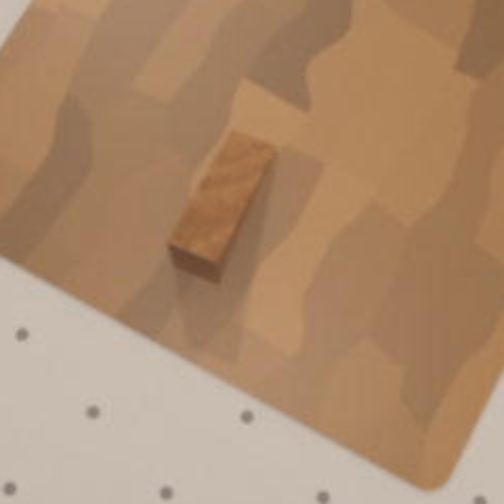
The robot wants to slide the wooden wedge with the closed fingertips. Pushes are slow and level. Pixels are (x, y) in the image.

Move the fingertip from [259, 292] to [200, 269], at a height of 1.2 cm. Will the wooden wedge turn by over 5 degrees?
Yes
